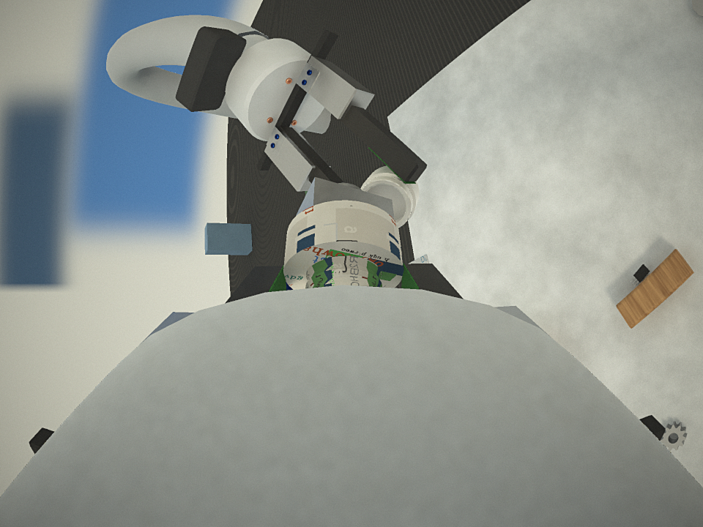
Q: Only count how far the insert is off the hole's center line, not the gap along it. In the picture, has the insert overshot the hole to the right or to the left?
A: It has overshot to the left.

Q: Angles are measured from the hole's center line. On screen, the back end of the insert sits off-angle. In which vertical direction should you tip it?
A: Up

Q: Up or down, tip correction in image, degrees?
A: Down 26°

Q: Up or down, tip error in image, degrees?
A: Up 26°

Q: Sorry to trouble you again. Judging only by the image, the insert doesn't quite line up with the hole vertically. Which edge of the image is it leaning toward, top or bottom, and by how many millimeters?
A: Top, 9 mm

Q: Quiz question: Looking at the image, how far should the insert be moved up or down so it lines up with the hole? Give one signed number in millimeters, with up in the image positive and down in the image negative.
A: -9 mm

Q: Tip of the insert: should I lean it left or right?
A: Right.
